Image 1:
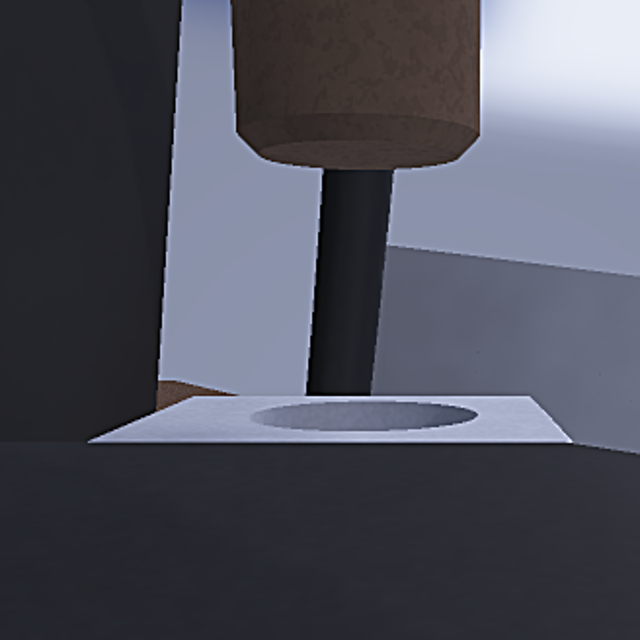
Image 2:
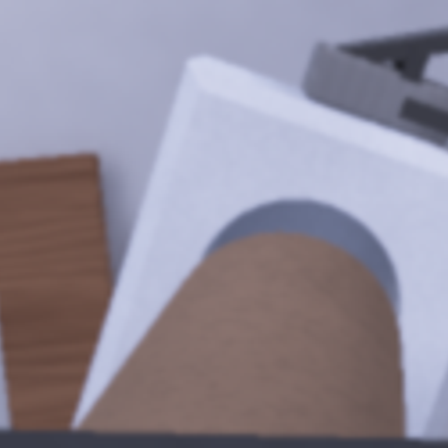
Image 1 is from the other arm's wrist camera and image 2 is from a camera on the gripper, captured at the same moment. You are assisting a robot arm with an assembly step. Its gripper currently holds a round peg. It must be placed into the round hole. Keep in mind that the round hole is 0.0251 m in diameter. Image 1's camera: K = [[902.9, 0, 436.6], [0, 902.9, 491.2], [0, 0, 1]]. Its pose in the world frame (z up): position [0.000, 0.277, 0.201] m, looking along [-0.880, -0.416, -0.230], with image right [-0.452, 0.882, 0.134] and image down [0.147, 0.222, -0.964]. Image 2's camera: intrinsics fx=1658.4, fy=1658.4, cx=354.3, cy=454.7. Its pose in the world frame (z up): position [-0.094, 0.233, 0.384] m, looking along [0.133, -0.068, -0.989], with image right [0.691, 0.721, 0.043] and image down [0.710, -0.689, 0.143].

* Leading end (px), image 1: (359, 156)
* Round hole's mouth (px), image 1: (364, 414)
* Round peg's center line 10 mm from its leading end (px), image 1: (357, 52)
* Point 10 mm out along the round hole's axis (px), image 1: (362, 322)
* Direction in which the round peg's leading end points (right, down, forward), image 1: [0.00, 0.98, 0.22]
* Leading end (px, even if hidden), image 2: (282, 349)
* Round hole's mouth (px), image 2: (296, 304)
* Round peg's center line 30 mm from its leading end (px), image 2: (262, 418)
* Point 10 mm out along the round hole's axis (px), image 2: (291, 319)
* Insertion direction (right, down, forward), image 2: [0.02, -0.26, 0.96]
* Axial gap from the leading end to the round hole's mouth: 27.0 mm
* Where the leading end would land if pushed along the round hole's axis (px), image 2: (296, 304)
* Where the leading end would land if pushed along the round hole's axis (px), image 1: (364, 414)
